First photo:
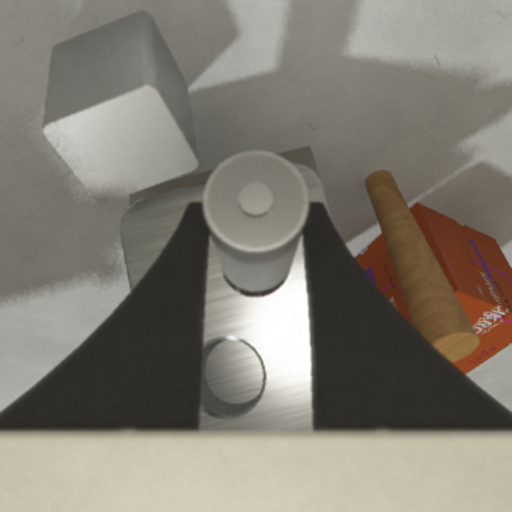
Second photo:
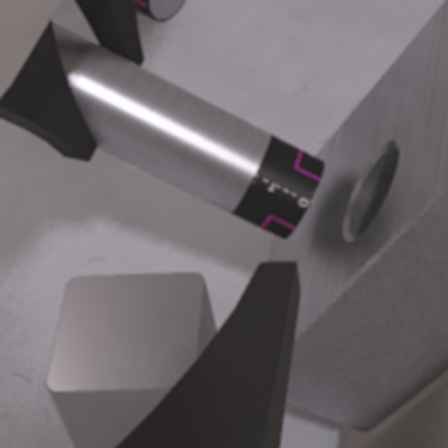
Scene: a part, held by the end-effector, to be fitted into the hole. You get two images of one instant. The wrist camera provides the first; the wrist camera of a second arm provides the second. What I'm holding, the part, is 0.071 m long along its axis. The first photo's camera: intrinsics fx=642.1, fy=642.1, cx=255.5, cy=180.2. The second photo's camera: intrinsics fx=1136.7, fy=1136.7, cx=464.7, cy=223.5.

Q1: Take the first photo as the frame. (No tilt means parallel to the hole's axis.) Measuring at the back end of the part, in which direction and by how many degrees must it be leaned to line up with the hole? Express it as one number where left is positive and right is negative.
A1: +4°

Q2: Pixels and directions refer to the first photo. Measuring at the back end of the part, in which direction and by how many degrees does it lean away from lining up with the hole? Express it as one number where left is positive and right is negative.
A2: -4°

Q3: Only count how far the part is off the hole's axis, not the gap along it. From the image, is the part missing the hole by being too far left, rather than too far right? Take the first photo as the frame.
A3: No

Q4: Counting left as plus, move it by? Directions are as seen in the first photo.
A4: 9.0 mm

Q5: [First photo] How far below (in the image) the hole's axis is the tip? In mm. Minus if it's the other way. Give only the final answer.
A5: -33.2

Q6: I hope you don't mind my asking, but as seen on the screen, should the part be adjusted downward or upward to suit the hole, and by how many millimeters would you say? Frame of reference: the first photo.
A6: Downward, 33.2 mm

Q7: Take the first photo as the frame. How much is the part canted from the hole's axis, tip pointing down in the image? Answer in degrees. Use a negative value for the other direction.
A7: 4
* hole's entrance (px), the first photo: x=226, y=376
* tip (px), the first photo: x=255, y=262
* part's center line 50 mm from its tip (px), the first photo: x=255, y=223
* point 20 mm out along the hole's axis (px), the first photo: x=217, y=382
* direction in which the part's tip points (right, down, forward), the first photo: [0.00, 0.30, 0.95]
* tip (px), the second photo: x=305, y=200
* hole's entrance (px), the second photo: x=370, y=190
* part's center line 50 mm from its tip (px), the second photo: x=107, y=101
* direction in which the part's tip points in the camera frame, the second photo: [0.85, 0.44, 0.28]
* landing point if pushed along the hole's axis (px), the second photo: x=317, y=206
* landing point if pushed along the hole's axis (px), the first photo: x=256, y=263

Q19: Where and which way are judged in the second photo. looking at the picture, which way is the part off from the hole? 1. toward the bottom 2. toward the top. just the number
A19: 1
